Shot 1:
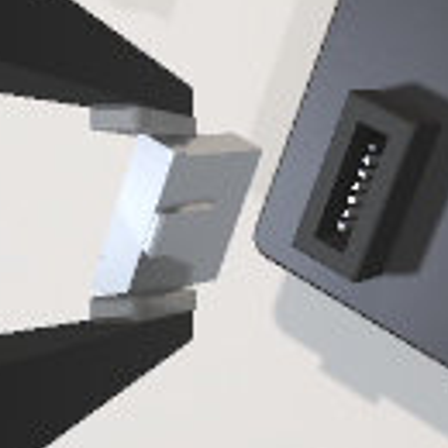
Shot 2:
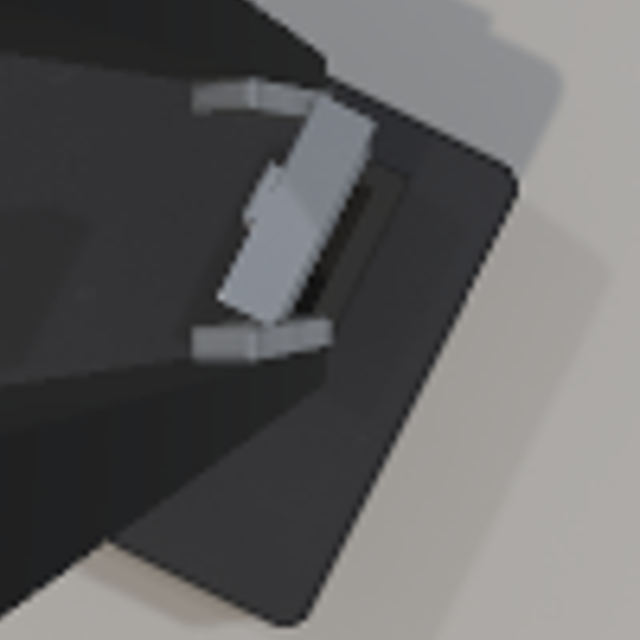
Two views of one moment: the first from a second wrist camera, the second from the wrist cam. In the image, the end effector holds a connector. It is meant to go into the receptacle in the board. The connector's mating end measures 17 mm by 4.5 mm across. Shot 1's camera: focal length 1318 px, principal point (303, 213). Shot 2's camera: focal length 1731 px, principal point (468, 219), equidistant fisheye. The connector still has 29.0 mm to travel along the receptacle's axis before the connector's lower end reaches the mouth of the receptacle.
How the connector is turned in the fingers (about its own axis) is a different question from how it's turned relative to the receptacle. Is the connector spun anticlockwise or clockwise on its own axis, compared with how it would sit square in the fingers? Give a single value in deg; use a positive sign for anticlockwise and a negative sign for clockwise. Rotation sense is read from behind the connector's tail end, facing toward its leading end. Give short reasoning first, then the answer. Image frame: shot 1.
Across its leading end, its midline runs from (203, 270) to (249, 140)
Square in the fingers, that would run from (230, 278) to (222, 134)
So it's rolled about 27° clockwise
So: -27
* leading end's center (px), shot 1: (226, 206)
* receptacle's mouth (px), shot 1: (350, 187)
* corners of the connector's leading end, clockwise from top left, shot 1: (235, 132), (264, 149), (217, 279), (189, 261)
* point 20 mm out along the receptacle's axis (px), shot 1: (267, 199)
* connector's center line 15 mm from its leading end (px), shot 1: (144, 218)
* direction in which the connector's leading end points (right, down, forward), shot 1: [0.54, -0.09, 0.84]
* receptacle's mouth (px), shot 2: (315, 252)
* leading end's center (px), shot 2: (303, 228)
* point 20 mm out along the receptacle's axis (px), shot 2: (309, 237)
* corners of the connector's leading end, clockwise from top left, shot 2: (324, 133), (368, 156), (283, 323), (239, 301)
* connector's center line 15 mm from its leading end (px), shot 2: (297, 212)
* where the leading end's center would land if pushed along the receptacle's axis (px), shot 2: (313, 251)
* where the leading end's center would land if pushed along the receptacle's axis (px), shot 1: (352, 188)
